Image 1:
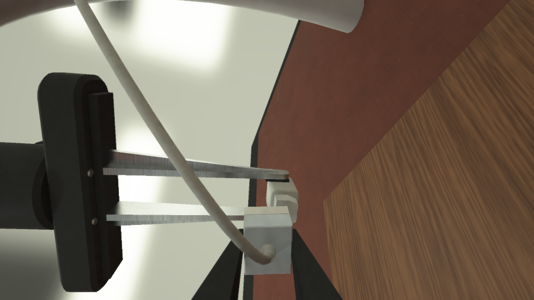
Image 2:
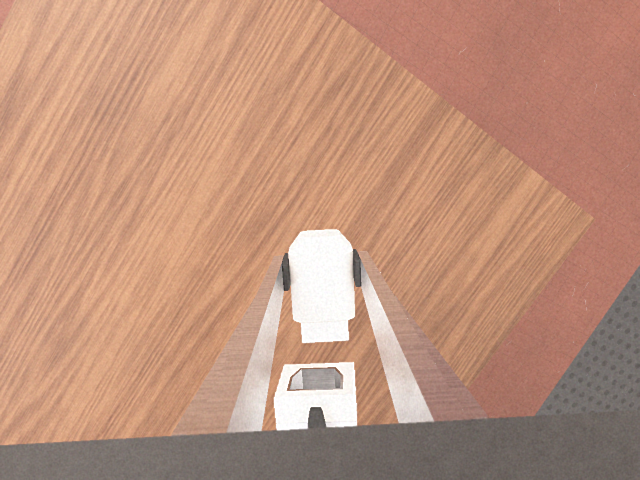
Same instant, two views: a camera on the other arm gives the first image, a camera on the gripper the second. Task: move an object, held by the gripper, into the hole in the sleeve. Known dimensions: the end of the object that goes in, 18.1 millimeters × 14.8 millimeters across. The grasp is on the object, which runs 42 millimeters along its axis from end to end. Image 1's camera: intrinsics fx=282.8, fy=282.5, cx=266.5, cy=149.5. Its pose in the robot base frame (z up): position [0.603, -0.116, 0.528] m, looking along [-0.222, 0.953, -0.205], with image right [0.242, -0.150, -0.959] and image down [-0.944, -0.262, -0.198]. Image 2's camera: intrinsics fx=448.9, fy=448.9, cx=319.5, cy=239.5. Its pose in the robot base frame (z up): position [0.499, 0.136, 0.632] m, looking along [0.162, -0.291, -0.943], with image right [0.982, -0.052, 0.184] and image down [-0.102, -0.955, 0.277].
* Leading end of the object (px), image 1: [286, 213]
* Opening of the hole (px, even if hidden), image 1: [266, 228]
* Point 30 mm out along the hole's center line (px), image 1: [264, 206]
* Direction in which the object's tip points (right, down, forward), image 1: [0.08, 0.26, -0.96]
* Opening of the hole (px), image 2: [316, 378]
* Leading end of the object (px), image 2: [325, 333]
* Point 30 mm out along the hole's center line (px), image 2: [310, 303]
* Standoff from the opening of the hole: 12 mm
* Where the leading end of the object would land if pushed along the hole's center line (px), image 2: [327, 361]
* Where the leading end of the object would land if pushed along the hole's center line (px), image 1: [288, 222]
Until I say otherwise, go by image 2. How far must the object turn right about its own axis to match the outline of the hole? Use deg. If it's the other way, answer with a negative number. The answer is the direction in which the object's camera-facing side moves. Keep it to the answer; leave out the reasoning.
-4
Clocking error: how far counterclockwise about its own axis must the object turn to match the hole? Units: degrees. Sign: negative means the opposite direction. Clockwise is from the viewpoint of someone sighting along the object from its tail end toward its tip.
-4
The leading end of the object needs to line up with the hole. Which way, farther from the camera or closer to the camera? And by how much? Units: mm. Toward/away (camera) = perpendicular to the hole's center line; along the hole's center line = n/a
13 mm closer
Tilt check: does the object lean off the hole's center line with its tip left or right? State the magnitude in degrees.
1 deg left
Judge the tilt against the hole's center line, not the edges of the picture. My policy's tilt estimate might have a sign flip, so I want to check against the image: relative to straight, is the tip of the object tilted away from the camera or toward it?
The tip is tilted away from the camera.
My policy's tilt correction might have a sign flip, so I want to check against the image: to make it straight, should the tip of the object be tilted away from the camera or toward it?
The tip should be tilted toward the camera.
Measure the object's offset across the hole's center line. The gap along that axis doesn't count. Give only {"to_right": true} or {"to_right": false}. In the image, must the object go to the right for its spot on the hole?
{"to_right": false}
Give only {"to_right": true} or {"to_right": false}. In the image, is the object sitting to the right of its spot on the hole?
{"to_right": true}
